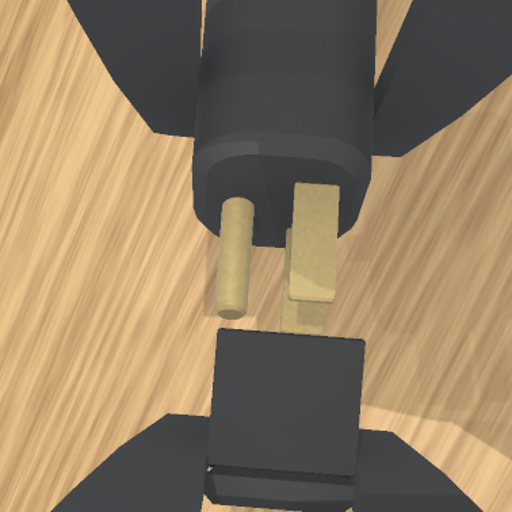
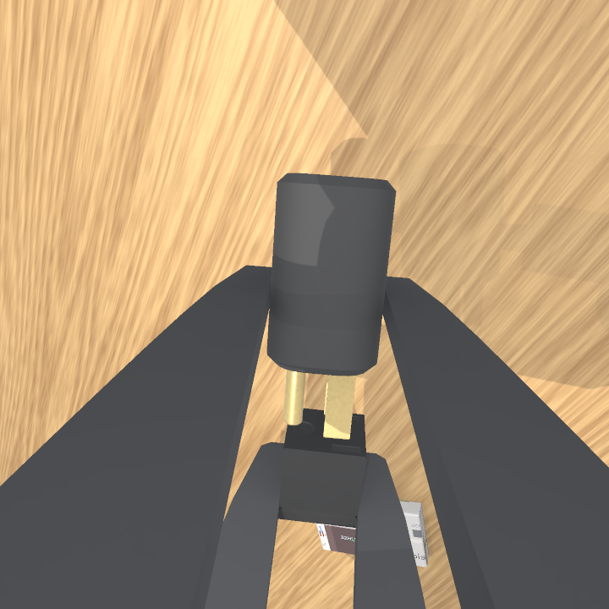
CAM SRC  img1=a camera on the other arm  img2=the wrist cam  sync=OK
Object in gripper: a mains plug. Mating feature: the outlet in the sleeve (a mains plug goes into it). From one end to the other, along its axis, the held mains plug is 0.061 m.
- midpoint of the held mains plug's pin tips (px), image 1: (270, 317)
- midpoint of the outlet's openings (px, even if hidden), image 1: (287, 344)
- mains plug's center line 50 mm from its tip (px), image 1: (288, 24)
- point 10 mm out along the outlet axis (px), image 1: (292, 277)
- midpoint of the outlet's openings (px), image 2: (326, 430)
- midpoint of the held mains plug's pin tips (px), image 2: (315, 424)
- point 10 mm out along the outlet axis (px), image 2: (329, 398)
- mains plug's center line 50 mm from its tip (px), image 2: (332, 224)
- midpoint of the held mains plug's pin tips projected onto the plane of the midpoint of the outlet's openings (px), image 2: (314, 434)
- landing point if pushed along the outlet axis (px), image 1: (268, 340)
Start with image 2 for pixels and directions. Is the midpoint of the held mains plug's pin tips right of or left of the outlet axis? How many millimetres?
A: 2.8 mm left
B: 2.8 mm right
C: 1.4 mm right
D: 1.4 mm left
A
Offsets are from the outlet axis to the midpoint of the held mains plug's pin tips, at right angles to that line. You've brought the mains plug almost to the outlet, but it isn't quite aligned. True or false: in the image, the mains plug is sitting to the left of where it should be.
True
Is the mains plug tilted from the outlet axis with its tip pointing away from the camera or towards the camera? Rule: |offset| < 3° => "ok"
towards
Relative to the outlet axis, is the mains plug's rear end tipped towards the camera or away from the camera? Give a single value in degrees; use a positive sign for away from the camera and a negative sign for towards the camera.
12
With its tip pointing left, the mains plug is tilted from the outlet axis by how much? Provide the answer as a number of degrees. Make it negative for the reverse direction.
-1
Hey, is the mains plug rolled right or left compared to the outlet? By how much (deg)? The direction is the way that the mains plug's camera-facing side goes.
right, 1°
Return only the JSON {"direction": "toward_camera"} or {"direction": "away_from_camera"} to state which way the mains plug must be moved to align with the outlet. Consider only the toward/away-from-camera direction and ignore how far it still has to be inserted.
{"direction": "away_from_camera"}
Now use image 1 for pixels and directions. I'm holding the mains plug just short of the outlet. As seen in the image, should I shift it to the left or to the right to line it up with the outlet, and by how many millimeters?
To the right, 2.8 mm
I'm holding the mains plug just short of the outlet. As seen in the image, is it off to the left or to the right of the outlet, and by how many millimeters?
To the left, 2.8 mm
